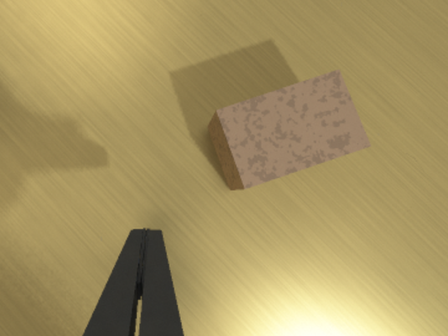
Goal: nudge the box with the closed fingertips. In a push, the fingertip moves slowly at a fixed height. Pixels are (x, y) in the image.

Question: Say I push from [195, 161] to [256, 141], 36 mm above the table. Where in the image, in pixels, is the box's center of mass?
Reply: [279, 135]

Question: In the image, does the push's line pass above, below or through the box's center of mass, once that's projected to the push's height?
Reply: Through it

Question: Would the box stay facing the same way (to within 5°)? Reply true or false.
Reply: true
